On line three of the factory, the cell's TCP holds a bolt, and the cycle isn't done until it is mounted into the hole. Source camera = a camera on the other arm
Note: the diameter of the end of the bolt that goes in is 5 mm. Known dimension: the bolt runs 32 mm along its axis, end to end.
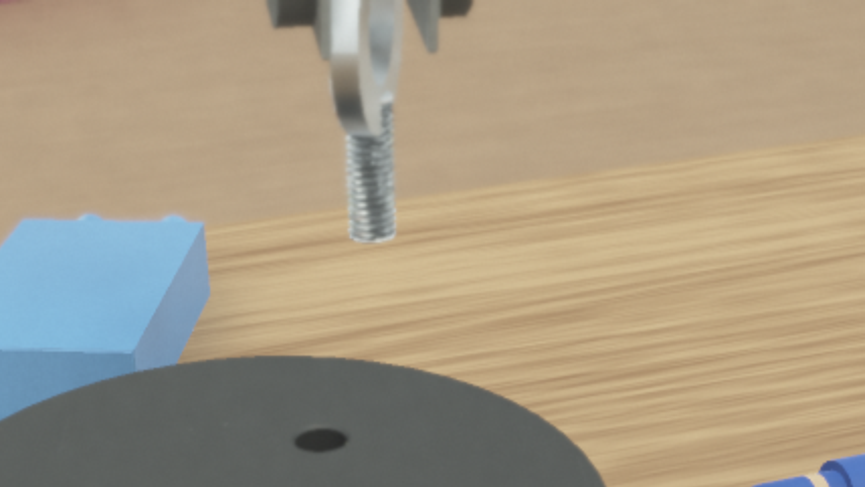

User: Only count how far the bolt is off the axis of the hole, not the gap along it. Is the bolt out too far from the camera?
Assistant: Yes
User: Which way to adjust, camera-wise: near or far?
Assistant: Near.
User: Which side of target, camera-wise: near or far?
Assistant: Far.
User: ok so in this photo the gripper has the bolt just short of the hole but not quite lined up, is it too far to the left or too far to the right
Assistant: too far to the right
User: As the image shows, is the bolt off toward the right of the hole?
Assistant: Yes
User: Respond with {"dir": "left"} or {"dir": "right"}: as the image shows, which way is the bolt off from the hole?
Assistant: {"dir": "right"}
